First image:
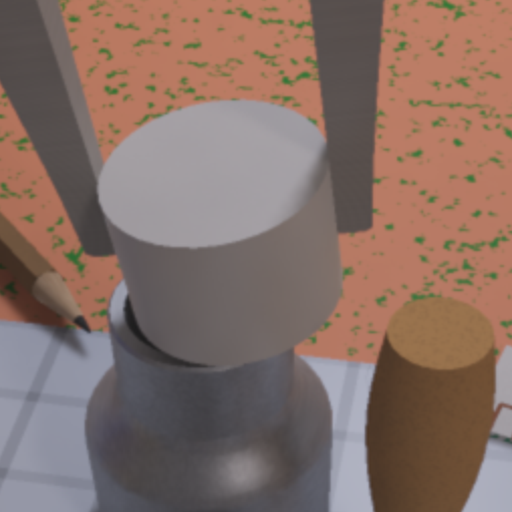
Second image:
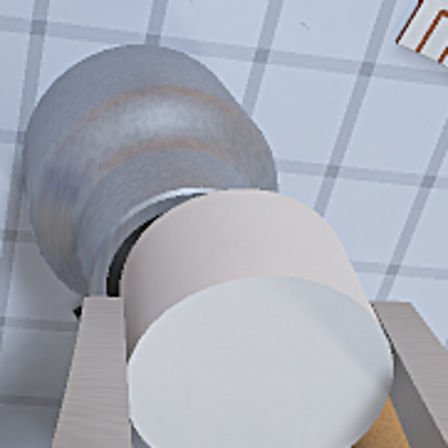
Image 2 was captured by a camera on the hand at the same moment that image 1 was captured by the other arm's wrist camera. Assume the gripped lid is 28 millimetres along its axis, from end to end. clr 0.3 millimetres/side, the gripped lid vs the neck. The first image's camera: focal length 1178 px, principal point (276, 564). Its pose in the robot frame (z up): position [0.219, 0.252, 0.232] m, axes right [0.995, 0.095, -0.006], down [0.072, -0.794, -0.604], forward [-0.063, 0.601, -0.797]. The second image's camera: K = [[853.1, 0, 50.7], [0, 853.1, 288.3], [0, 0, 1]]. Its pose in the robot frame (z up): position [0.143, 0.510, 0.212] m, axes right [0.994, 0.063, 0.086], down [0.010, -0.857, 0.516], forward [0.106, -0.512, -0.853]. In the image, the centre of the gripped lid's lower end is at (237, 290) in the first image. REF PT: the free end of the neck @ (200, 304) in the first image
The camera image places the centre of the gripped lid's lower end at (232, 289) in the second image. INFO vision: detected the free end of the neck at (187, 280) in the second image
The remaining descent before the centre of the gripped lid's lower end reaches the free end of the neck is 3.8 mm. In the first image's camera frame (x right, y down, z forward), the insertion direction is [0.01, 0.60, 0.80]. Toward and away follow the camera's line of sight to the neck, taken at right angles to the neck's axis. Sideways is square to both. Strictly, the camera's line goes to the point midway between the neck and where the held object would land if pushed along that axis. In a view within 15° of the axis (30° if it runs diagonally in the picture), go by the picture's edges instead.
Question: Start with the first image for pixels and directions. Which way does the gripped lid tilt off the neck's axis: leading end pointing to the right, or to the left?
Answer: right

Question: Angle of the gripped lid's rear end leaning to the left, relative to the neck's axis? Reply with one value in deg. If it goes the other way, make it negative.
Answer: 7

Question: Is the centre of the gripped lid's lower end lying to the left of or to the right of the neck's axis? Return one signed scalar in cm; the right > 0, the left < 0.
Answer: 0.7

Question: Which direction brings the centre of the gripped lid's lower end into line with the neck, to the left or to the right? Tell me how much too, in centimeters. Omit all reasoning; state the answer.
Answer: left, 0.7 cm

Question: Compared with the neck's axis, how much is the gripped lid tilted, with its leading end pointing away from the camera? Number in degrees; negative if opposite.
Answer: 1

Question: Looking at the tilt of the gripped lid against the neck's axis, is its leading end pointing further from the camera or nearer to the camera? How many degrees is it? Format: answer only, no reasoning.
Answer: further, 1°

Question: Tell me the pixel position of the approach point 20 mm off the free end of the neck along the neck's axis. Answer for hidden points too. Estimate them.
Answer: (194, 220)

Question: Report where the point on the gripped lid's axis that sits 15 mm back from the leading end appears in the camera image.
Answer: (224, 228)

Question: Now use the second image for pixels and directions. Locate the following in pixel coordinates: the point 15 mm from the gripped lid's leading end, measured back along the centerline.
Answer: (244, 337)

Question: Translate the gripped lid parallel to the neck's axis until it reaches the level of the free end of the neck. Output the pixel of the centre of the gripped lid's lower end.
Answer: (226, 278)

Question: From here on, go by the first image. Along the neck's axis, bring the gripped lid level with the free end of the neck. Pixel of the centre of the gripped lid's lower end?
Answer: (238, 305)

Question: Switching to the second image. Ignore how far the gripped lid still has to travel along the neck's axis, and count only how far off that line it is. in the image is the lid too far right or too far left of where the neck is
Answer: too far right
